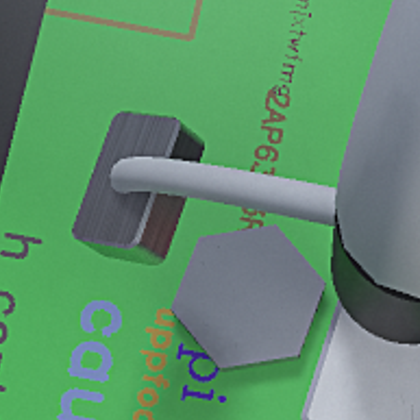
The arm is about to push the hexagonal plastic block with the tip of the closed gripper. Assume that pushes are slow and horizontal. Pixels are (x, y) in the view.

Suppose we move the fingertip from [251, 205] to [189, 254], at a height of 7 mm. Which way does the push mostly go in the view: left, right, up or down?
left

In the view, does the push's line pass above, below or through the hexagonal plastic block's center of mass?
Above it

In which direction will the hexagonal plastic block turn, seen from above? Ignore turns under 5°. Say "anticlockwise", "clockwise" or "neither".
anticlockwise
